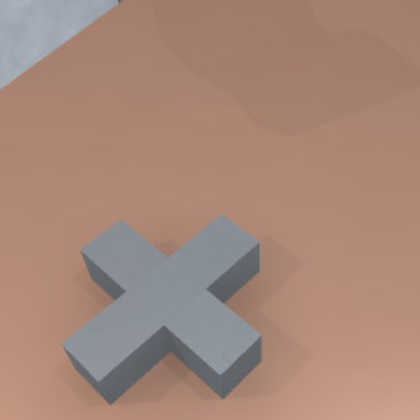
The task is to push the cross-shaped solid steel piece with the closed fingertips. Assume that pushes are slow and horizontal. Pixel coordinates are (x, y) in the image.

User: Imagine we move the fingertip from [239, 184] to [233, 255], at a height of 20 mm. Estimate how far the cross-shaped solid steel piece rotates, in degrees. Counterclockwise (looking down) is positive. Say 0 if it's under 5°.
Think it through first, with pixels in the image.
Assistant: In the image, it goes mostly down.
The center of mass is at [169, 304]. Projected to the push's height, it's at [167, 295].
The push's line passes right of the center of mass.
Pushing down, right of the center of mass, turns it clockwise.
Answer: -16
